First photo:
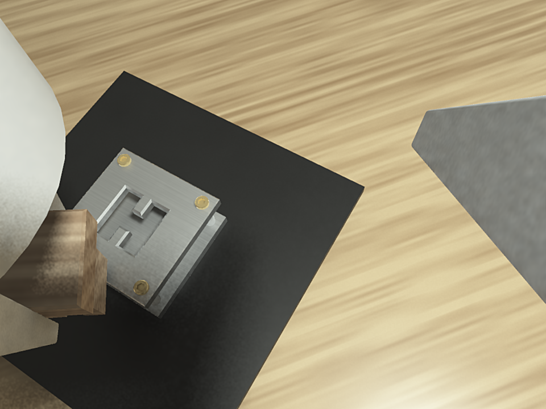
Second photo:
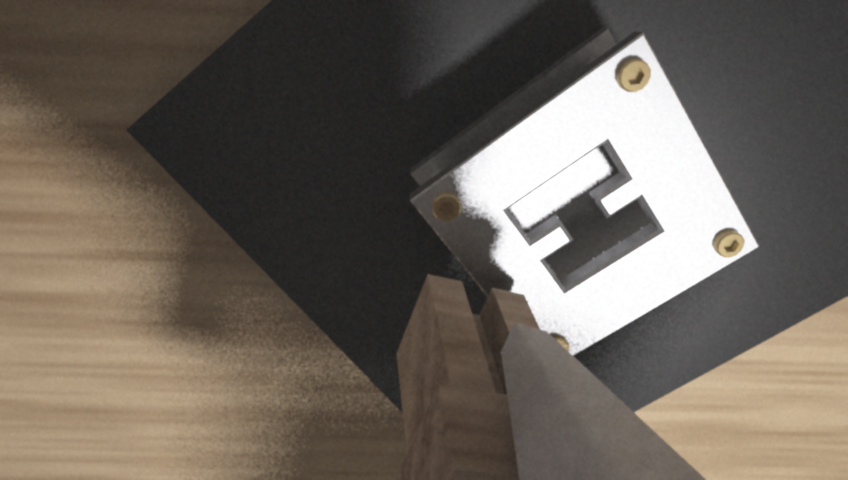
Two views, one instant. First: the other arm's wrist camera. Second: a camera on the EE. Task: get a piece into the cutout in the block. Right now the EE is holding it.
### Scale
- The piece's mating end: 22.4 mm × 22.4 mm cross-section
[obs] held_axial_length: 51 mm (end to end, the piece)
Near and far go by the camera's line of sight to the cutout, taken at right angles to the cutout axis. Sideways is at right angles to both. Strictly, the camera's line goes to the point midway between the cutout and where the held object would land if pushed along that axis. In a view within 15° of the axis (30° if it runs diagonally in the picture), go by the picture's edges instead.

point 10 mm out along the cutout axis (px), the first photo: x=122, y=210
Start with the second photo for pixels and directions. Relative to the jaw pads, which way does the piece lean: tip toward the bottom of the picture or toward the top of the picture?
up
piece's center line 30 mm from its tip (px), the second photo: x=488, y=435
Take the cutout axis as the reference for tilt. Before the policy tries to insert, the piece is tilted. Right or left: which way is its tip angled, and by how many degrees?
Left, 2 degrees
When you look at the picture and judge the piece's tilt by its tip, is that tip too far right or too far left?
The tip is too far left.
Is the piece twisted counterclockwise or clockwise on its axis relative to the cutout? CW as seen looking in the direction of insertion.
counterclockwise
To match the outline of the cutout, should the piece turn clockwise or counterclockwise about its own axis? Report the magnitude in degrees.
clockwise, 35°
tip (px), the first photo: x=77, y=287
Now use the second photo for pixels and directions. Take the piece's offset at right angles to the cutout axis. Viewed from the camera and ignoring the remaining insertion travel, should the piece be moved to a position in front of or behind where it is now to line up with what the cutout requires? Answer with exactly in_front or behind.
in_front
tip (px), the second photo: x=459, y=324
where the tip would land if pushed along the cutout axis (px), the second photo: x=457, y=314
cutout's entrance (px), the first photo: x=129, y=219
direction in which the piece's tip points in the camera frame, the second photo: [-0.12, -0.51, 0.85]
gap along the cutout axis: 4 mm
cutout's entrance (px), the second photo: x=584, y=220
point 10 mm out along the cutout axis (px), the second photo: x=599, y=239
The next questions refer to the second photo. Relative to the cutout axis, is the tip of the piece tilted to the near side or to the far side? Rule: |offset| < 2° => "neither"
near side
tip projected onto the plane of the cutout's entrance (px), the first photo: x=82, y=290
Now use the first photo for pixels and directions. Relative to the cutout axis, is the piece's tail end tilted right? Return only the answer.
yes
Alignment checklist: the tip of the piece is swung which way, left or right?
left
